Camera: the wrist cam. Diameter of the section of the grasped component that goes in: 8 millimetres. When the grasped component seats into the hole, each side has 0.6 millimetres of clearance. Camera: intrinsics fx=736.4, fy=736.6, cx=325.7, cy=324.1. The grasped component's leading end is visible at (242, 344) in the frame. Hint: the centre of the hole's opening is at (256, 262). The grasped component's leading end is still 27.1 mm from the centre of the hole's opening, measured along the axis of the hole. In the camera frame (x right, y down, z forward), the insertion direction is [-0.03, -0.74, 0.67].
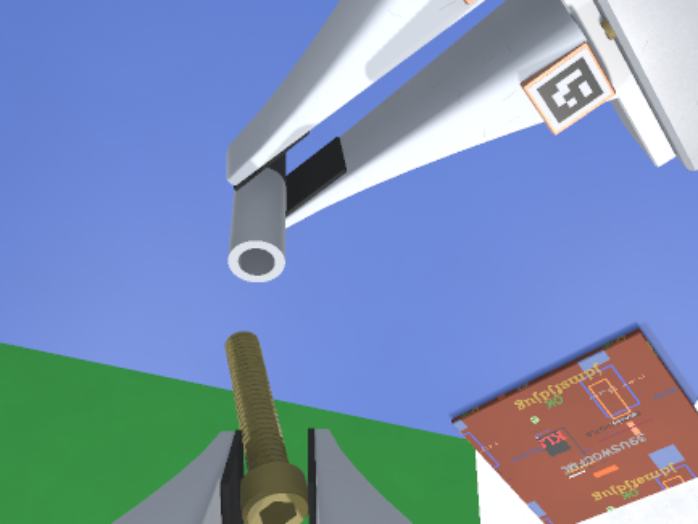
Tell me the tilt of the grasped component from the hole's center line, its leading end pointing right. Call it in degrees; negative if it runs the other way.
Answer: -9.8

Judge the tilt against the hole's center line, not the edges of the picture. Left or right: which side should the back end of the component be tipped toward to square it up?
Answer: Left
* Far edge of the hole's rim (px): (255, 275)

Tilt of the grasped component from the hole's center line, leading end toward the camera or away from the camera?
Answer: Away

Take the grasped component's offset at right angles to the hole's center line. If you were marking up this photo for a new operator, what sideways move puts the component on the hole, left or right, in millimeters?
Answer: Right, 2.4 mm

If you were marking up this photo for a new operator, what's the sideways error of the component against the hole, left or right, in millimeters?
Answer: Left, 2.4 mm
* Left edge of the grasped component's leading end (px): (225, 344)
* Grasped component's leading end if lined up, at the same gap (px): (252, 344)
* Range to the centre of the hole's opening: 18.6 cm
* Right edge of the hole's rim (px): (275, 263)
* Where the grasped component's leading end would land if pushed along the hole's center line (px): (247, 261)
